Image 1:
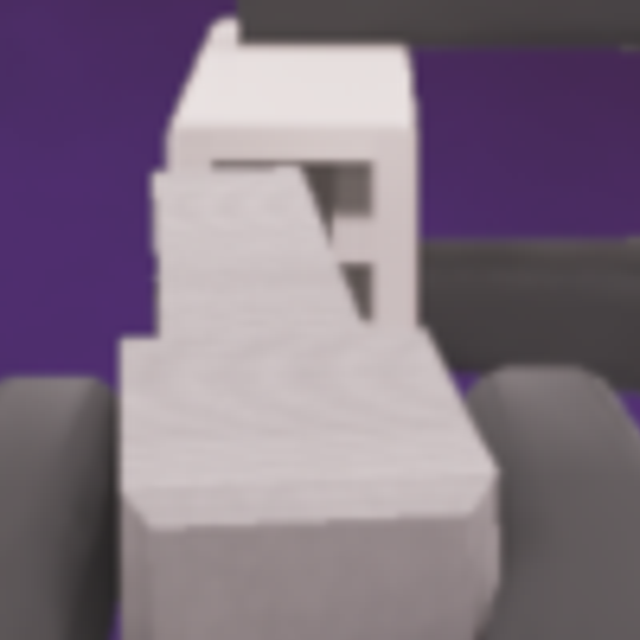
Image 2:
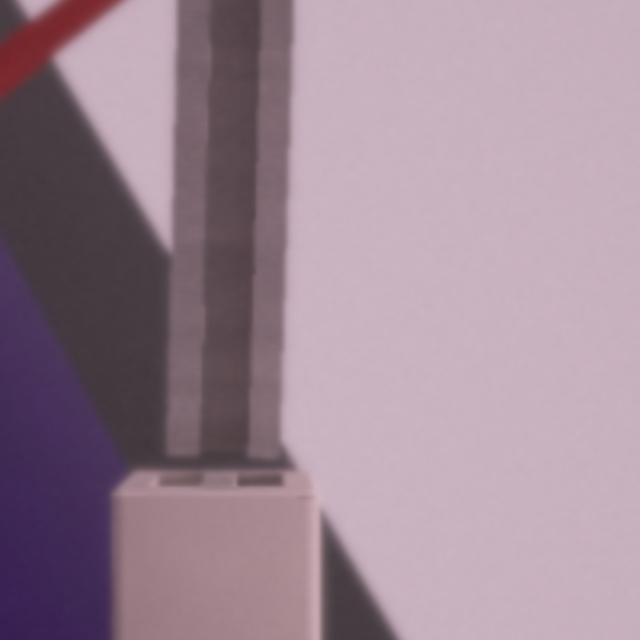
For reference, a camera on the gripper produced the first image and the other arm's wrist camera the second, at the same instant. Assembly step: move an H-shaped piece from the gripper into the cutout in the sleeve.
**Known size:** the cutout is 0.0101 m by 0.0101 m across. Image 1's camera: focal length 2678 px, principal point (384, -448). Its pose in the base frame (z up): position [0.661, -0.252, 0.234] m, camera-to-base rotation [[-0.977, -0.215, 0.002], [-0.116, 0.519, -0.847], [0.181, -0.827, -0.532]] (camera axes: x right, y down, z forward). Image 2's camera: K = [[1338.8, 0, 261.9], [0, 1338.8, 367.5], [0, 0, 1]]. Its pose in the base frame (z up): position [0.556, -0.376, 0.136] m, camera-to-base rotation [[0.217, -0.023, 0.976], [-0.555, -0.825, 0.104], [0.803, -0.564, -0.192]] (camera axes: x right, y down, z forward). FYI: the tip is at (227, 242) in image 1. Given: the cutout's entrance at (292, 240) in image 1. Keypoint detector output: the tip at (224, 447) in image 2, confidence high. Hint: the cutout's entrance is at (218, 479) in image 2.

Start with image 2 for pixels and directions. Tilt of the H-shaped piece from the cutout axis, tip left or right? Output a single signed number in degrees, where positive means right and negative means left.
-1.5
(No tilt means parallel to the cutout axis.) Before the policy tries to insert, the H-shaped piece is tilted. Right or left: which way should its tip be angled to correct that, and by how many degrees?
Right, 1.5 degrees
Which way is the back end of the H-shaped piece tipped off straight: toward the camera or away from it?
The back end is tipped toward the camera.
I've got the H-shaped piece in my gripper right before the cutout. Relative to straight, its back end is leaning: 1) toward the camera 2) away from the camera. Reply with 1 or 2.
1
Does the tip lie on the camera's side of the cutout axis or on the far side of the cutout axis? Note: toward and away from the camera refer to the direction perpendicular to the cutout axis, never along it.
Far side
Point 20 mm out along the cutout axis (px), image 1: (283, 318)
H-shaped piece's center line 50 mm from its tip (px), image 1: (269, 456)
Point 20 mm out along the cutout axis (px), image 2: (218, 223)
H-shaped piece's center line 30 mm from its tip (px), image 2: (234, 71)
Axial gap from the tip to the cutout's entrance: 2.2 mm
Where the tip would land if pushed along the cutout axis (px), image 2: (224, 474)
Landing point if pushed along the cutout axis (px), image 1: (228, 235)
